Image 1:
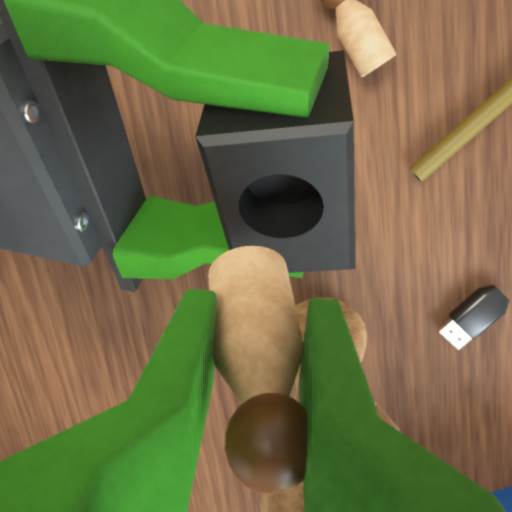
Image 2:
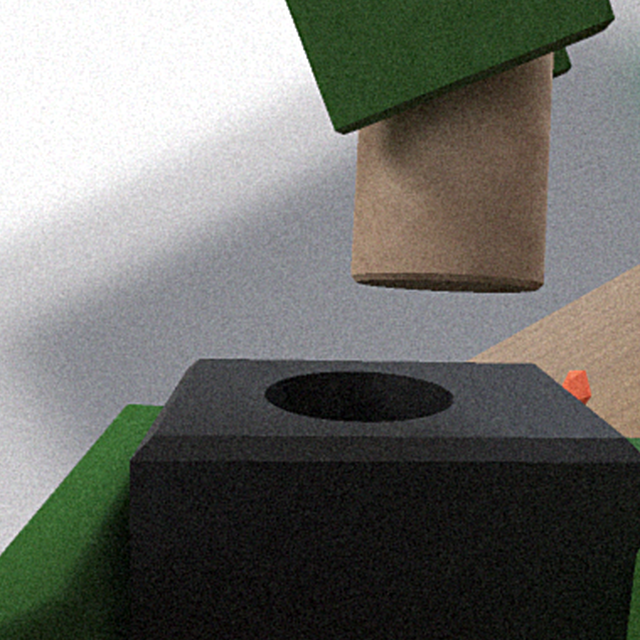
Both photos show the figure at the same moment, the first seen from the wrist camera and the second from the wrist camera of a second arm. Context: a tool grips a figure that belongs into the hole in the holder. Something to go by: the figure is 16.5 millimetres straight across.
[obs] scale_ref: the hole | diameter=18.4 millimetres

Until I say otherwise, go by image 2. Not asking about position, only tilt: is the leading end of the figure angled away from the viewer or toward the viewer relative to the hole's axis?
toward
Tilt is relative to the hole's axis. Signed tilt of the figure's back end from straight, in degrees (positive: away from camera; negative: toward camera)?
+11°
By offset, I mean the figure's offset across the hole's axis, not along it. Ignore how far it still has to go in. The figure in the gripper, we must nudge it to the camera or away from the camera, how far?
Away from the camera, 6.6 mm.
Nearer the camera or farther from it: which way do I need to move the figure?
Farther from it.
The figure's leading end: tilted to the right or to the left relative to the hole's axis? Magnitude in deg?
0°
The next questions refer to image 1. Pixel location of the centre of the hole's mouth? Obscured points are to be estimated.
[281, 208]
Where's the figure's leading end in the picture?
[247, 271]
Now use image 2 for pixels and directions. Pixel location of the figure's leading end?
[446, 286]
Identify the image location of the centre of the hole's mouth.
[359, 393]
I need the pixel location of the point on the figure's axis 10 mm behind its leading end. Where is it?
[451, 171]
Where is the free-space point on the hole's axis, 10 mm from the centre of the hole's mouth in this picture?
[363, 291]
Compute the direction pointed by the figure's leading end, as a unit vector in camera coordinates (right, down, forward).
[-0.05, 1.00, -0.04]
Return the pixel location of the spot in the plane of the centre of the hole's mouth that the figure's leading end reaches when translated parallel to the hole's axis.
[439, 417]
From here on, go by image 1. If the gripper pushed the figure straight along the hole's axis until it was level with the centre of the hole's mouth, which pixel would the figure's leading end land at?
[251, 232]
